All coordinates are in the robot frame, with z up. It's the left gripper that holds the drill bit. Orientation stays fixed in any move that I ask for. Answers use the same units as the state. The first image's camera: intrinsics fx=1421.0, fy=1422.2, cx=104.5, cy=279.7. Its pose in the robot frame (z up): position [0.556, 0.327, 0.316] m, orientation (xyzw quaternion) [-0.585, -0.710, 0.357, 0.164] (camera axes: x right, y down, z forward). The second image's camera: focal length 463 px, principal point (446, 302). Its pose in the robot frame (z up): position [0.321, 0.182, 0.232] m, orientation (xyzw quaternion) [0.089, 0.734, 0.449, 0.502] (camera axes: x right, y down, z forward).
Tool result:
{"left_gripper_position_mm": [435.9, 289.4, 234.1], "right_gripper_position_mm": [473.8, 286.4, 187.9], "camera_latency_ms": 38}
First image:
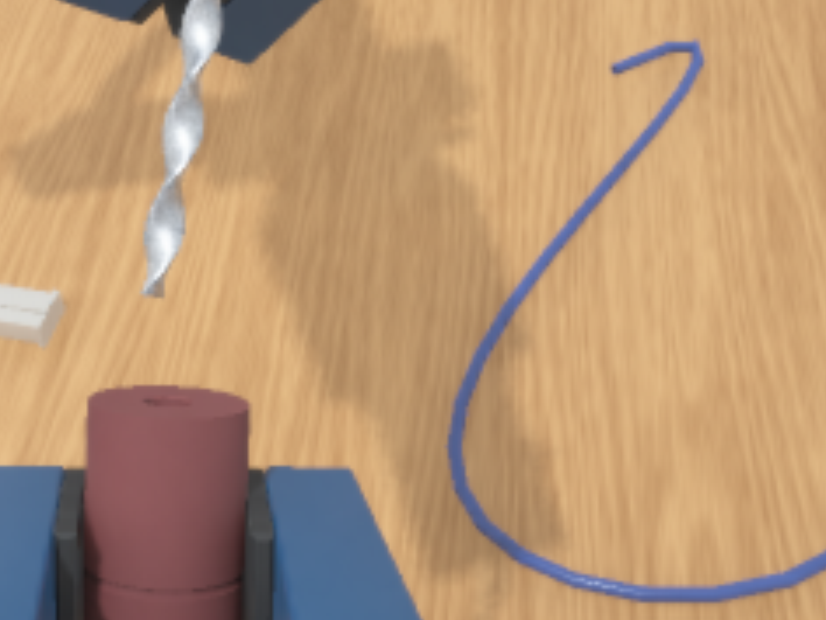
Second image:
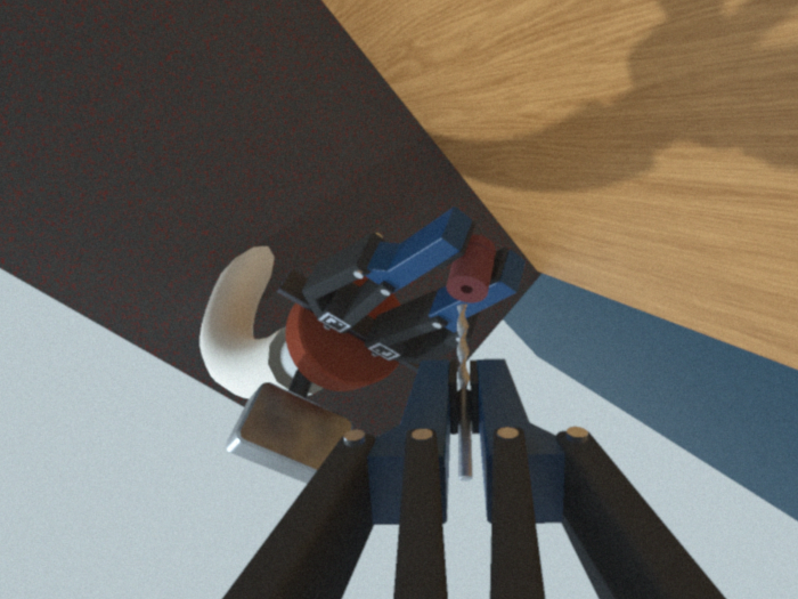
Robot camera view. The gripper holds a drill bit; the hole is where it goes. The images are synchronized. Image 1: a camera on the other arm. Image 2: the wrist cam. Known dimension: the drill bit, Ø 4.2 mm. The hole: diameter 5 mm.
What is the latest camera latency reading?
38 ms

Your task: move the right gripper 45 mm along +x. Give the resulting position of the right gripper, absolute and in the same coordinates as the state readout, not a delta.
[518.8, 286.4, 187.9]

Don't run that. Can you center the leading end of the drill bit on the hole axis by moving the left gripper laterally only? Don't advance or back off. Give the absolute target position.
[437.3, 292.0, 235.3]
